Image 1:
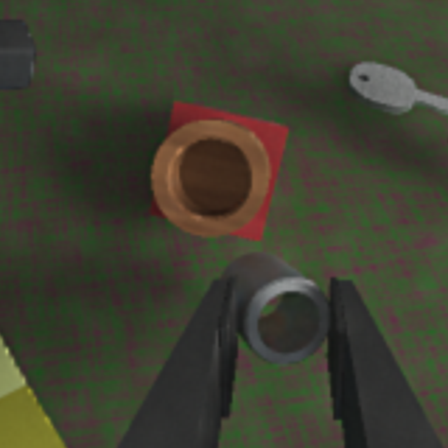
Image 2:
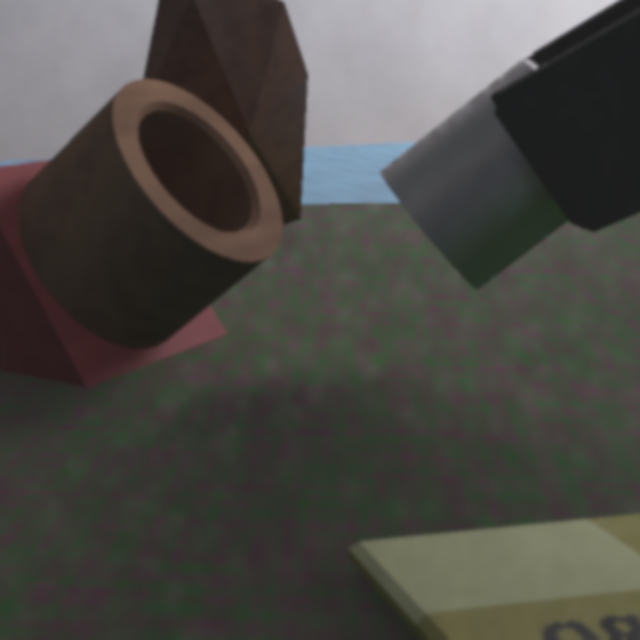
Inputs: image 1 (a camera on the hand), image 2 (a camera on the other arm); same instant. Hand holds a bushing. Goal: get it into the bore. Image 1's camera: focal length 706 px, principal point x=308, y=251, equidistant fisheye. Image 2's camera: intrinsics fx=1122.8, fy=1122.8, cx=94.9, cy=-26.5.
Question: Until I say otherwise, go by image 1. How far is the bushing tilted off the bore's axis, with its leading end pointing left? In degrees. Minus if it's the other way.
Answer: 19
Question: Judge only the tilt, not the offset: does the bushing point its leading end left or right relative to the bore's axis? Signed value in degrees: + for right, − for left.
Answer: -19
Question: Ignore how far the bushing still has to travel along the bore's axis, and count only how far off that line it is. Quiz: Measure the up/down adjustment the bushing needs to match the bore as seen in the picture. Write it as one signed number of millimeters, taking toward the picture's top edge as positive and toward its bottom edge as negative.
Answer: +23 mm
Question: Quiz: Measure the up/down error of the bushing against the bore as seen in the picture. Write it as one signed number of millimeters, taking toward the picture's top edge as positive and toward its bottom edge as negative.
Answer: -23 mm
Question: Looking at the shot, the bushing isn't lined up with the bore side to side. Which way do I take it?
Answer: Left
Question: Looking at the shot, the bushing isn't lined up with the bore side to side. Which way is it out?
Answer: Right
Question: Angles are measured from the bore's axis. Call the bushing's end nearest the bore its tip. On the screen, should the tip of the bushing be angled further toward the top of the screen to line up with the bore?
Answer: No
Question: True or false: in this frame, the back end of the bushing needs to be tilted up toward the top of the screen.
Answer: True
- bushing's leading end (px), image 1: x=255, y=291
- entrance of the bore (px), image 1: x=209, y=178
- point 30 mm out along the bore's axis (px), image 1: x=191, y=194
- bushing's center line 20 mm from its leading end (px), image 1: x=286, y=320
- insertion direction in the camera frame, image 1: [-0.03, -0.19, 0.98]
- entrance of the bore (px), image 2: x=199, y=165
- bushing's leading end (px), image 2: x=427, y=229
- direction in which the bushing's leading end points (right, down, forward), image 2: [-0.75, 0.65, 0.15]
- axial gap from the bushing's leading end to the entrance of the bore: 12 mm
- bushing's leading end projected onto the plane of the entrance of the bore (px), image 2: x=356, y=284
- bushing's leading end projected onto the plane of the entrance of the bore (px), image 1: x=258, y=278
